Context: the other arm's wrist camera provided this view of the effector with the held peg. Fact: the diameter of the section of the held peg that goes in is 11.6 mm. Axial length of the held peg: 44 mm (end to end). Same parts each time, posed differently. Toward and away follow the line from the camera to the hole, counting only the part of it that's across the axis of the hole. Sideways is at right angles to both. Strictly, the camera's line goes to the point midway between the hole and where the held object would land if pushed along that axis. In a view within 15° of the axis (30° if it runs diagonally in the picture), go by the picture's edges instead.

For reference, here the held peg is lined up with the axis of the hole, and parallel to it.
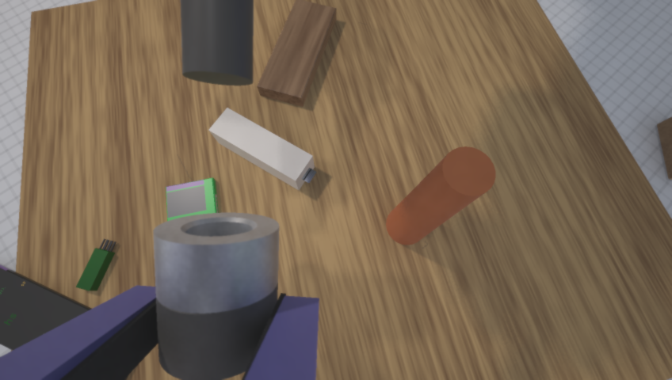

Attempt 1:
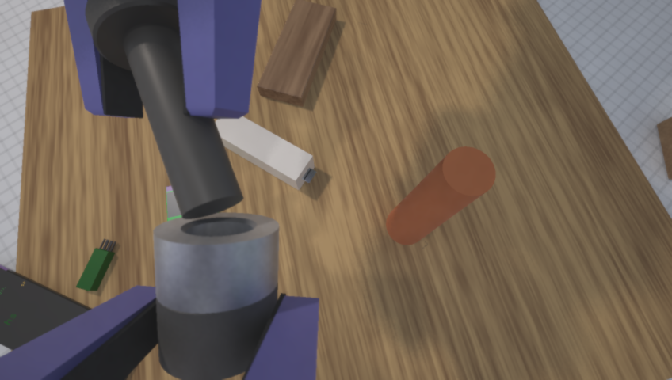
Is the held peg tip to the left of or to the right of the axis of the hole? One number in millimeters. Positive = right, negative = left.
-1
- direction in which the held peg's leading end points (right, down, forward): [0.39, 0.91, -0.14]

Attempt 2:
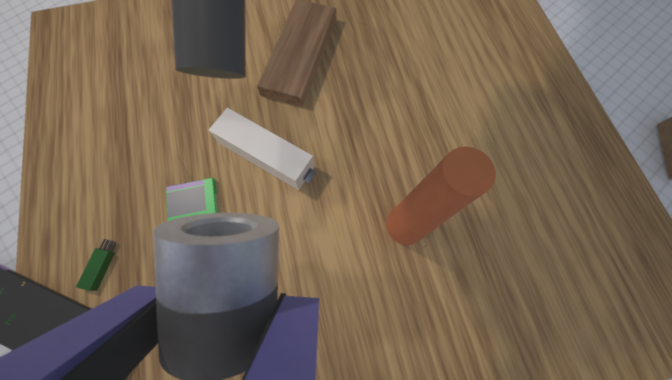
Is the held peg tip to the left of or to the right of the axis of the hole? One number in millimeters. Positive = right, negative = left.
-1
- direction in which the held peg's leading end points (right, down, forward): [-0.05, 0.98, 0.21]

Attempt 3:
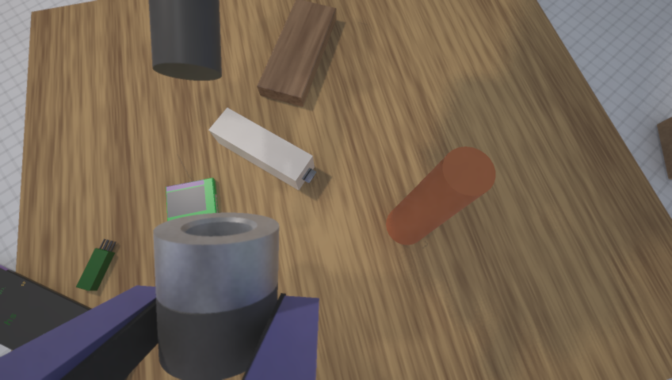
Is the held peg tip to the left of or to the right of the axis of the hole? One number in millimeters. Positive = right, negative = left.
-5
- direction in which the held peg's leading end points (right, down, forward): [0.00, 1.00, 0.10]

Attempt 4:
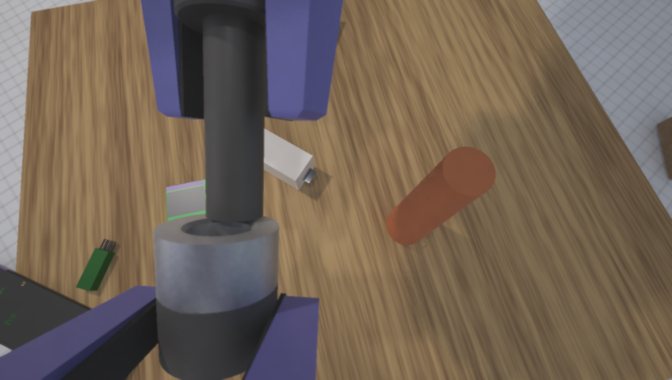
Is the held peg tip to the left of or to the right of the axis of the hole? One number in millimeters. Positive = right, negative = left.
3
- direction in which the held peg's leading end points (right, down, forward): [-0.05, 0.99, 0.15]

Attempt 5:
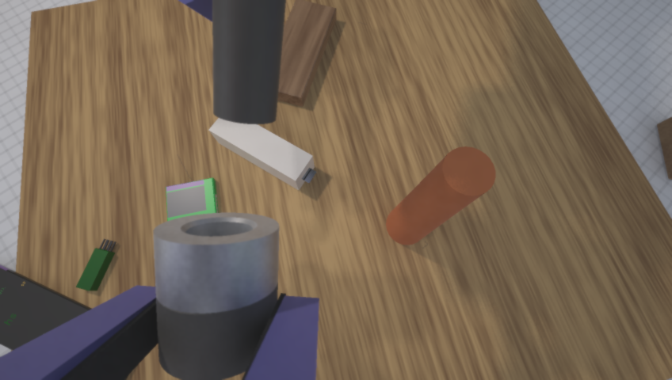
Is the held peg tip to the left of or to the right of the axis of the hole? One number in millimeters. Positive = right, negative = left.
5
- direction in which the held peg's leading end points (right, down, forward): [-0.17, 0.88, 0.44]

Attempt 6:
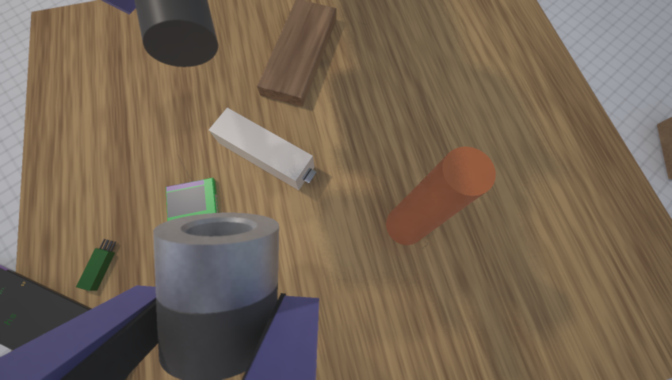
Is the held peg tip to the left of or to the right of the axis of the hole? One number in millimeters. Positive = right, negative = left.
-6
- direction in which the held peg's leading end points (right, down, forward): [0.27, 0.95, -0.17]

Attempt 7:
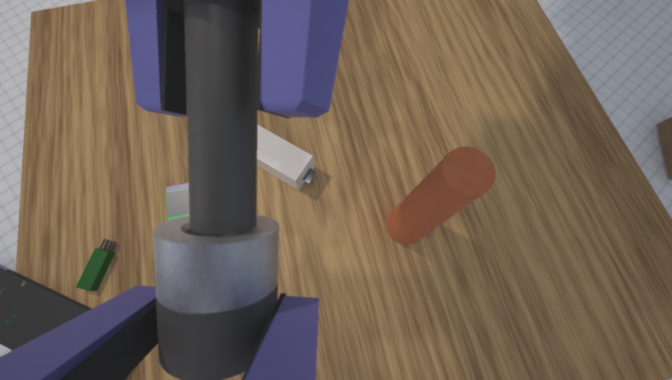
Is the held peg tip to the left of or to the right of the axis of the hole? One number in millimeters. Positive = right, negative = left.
1
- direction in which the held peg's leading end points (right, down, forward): [-0.05, 0.99, 0.15]
